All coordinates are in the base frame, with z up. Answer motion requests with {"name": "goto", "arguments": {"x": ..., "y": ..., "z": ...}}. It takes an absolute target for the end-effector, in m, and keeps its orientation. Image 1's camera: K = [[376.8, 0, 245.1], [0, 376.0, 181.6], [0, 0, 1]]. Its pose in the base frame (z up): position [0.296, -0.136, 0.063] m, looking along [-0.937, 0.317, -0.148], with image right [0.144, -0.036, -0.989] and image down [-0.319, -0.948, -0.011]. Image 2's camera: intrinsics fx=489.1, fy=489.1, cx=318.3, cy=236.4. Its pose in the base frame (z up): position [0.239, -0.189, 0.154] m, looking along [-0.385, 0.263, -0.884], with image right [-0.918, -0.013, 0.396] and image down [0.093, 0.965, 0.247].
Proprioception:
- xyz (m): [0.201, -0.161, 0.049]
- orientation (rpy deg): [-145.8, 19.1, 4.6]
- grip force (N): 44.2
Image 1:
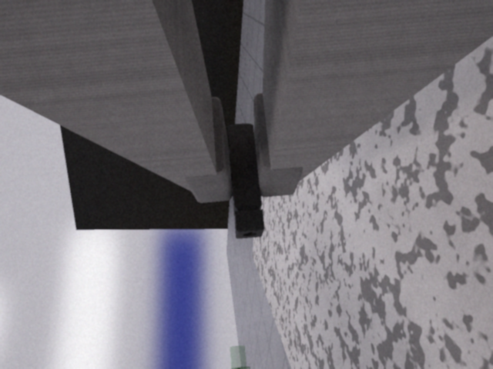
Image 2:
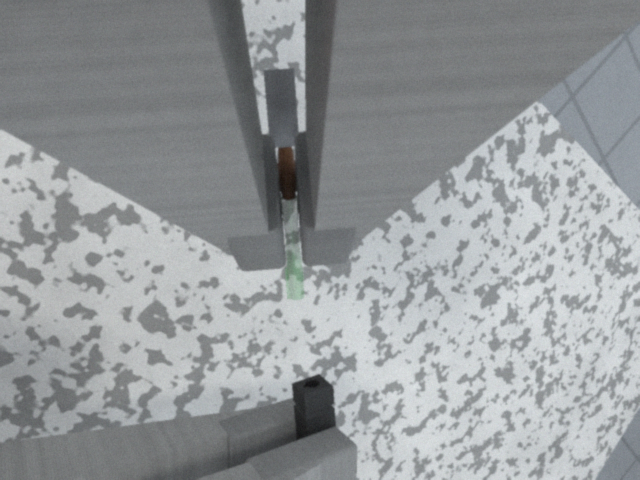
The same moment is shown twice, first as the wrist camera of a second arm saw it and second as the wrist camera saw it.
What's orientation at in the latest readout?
[-145.8, 19.1, 4.6]

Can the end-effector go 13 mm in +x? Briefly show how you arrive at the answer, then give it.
Now at [0.201, -0.161, 0.049]
Move by [0.013, 0.000, 0.000]
x: 0.201 + 0.013 = 0.214
y: -0.161 + 0.000 = -0.161
z: 0.049 + 0.000 = 0.049
Answer: {"name": "goto", "arguments": {"x": 0.214, "y": -0.161, "z": 0.049}}
